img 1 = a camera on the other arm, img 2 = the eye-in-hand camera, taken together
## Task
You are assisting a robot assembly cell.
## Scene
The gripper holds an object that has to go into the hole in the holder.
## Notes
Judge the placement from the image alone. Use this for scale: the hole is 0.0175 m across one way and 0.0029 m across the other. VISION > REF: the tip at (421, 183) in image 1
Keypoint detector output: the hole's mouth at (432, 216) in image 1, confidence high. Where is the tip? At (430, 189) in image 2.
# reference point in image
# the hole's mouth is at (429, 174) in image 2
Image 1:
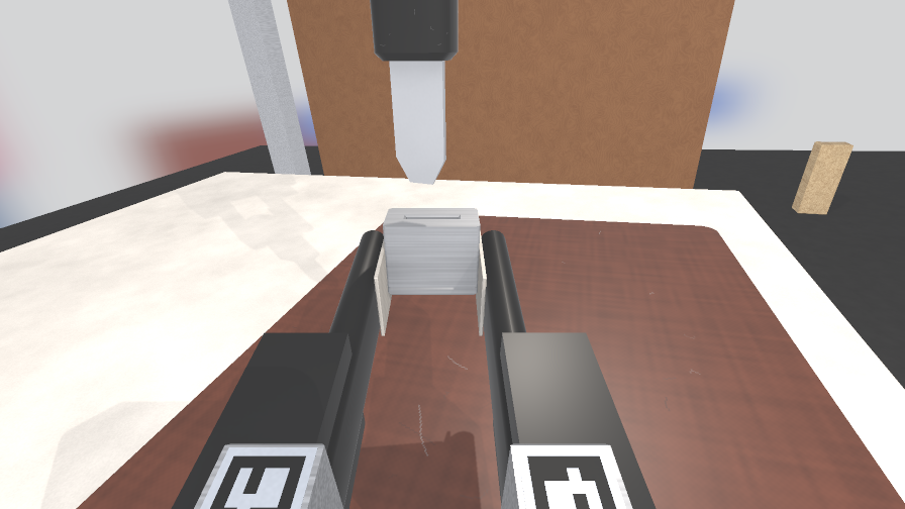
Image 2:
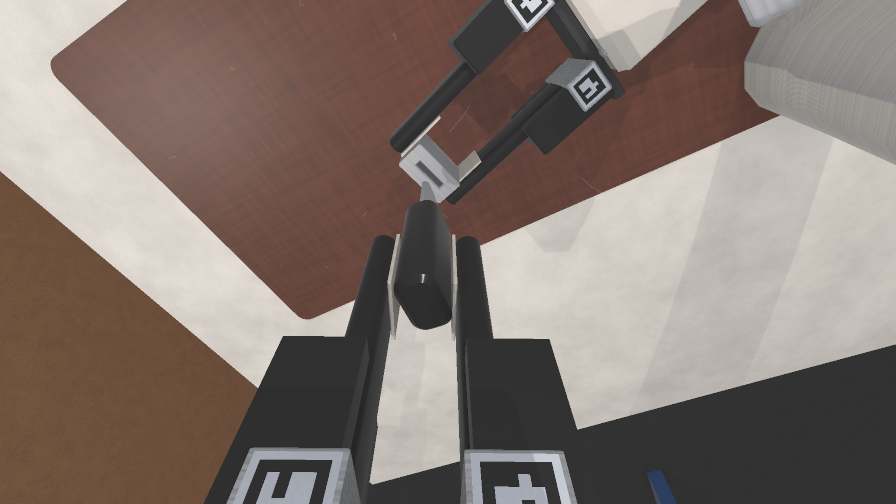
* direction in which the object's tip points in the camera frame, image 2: [0.00, -0.55, 0.84]

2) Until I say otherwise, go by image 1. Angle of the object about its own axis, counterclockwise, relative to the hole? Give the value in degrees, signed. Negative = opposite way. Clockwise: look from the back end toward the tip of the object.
-21

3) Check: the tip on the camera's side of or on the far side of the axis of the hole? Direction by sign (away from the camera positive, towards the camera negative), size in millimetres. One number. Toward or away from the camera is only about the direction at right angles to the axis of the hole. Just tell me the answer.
1.8
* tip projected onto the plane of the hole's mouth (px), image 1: (422, 215)
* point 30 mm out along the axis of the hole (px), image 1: (430, 122)
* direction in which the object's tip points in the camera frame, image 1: [0.01, 0.88, 0.47]
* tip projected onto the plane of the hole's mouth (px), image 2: (431, 181)
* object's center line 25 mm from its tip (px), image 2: (429, 211)

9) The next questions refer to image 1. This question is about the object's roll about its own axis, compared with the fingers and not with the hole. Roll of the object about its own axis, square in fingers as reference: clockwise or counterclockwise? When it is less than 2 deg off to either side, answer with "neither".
counterclockwise
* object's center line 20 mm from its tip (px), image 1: (419, 117)

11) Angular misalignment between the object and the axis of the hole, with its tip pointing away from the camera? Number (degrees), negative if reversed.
0

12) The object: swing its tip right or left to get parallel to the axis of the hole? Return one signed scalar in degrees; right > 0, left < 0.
-1
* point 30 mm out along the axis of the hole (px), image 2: (427, 198)

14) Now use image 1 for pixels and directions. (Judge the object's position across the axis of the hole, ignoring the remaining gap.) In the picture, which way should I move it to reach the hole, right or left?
right

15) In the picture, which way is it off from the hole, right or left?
left

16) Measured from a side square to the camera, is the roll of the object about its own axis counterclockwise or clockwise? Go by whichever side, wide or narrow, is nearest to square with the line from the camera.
clockwise

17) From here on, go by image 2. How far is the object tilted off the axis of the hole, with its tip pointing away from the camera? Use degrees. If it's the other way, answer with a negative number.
0
